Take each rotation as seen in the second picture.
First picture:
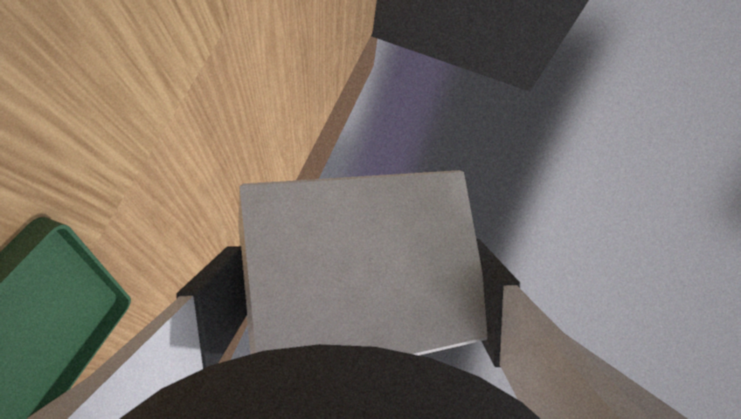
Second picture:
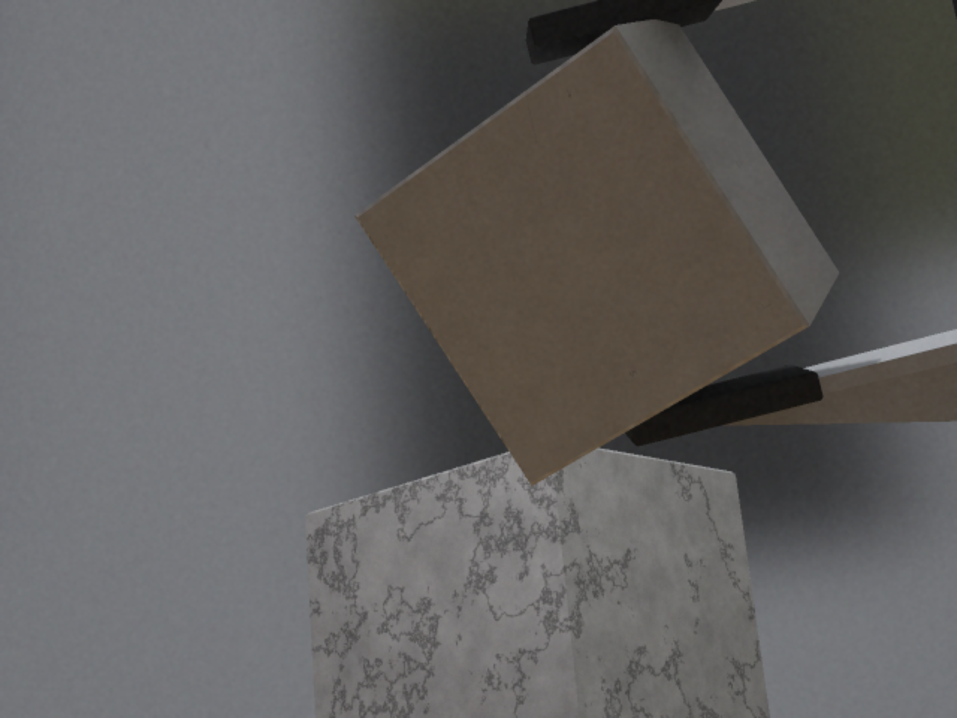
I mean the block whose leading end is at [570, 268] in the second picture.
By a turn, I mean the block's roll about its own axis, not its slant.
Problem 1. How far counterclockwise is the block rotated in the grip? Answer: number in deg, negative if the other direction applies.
18

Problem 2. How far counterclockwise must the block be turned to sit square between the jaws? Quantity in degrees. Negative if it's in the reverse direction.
-18
